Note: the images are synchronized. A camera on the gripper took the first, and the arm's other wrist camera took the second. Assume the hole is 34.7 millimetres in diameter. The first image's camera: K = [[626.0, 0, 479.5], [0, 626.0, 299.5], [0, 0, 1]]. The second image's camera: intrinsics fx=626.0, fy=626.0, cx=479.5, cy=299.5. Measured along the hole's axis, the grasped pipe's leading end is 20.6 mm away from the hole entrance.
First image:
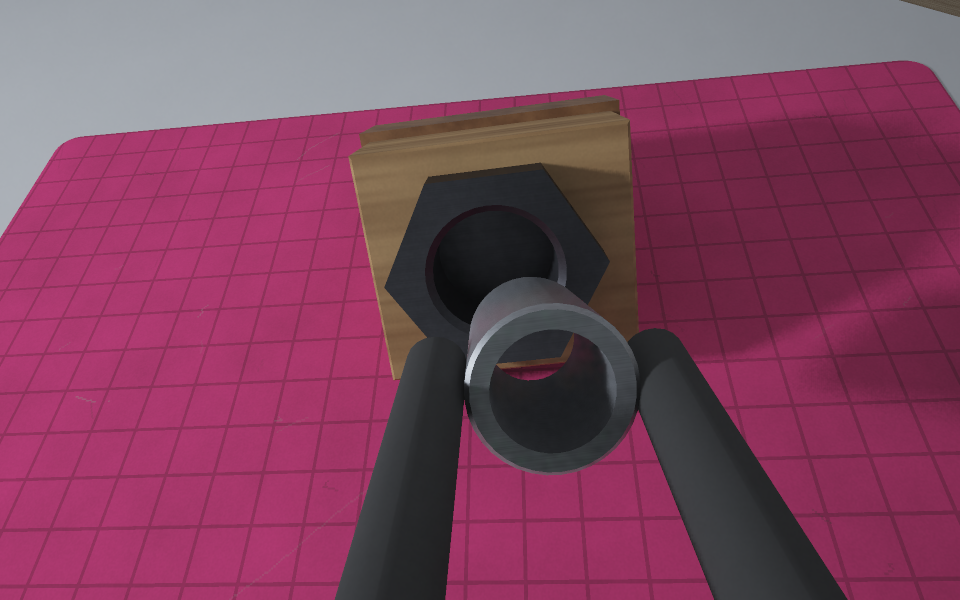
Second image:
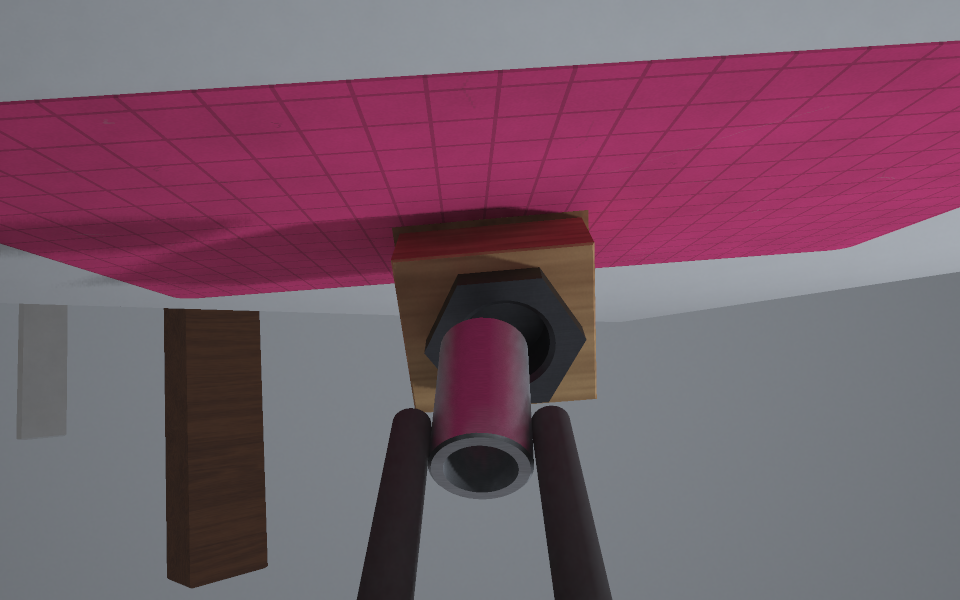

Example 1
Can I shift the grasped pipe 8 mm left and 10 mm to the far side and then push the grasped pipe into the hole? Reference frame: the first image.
No. That move goes the wrong way. Swing the grasped pipe's back end 2° left and 14° to the far side, pivoting on its tip. Shift the grasped pipe 8 mm left and 10 mm to the near side. Then slide it straight in.
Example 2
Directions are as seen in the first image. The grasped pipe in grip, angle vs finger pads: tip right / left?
Left
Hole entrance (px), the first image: (495, 274)
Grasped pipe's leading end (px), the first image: (530, 337)
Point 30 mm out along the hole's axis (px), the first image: (495, 317)
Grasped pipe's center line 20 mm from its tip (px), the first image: (537, 355)
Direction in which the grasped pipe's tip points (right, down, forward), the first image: [0.00, -0.13, 0.99]
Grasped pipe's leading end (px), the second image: (483, 351)
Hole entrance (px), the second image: (505, 346)
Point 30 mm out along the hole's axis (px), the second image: (508, 389)
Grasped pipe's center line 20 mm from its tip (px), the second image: (482, 394)
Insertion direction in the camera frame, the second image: [-0.01, -0.42, 0.91]
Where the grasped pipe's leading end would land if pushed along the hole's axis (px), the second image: (483, 324)
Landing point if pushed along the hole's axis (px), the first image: (526, 306)
